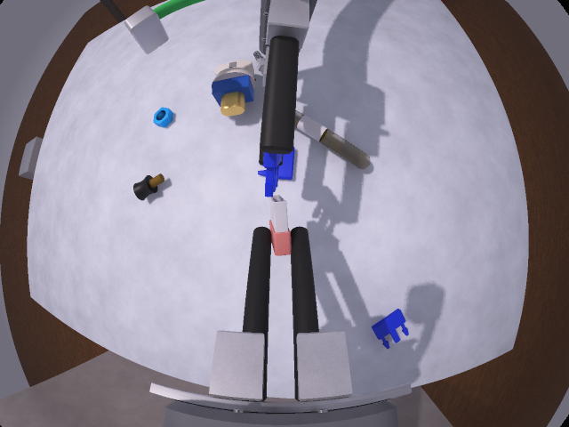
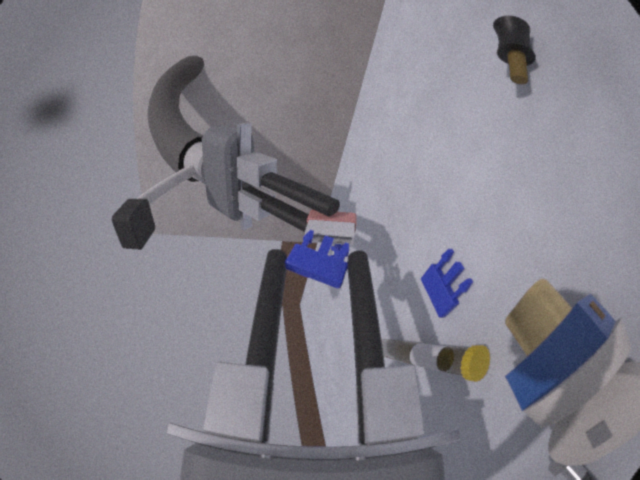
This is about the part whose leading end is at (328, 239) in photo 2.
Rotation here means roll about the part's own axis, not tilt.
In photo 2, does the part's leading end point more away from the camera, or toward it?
Away

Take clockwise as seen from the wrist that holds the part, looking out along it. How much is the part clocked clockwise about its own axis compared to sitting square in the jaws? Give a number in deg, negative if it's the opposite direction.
11
